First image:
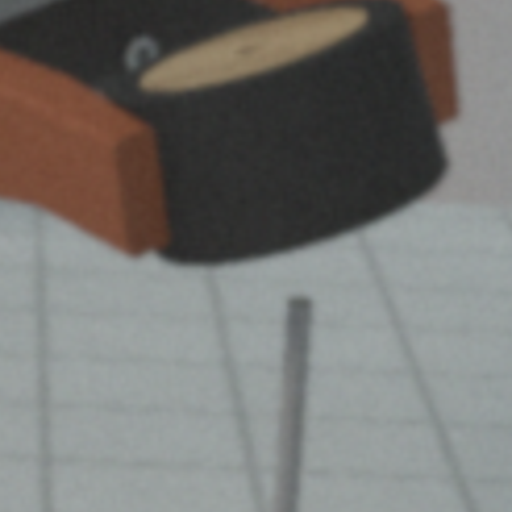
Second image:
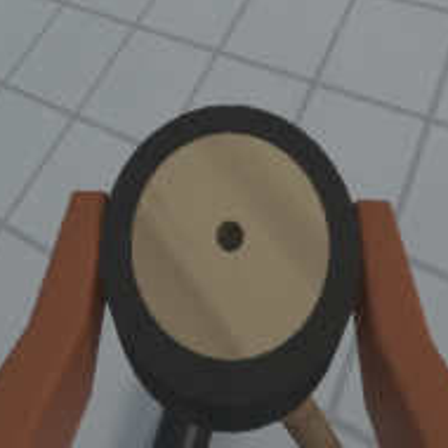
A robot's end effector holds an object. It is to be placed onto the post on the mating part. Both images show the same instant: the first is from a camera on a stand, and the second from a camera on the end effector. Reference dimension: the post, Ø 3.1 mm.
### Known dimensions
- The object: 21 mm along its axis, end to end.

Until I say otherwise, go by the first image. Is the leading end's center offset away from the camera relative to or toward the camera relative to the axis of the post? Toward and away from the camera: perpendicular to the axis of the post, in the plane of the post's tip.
Toward
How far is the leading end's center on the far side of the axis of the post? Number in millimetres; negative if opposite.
-2.2
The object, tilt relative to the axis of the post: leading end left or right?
Right
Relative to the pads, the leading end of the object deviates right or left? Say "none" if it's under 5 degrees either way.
none
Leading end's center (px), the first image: (302, 212)
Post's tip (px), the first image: (300, 300)
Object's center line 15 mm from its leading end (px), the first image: (267, 97)
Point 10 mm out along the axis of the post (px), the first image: (305, 222)
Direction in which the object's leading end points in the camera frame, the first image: [0.31, 0.92, 0.24]
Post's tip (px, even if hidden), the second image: (240, 324)
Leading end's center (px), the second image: (229, 280)
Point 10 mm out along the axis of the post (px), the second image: (222, 297)
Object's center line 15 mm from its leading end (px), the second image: (229, 250)
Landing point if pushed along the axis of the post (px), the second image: (250, 312)
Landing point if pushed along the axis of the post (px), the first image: (295, 304)
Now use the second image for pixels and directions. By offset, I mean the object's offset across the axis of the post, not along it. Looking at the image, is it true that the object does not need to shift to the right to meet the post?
Yes
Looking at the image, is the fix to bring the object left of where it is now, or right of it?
The fix is to bring it left.
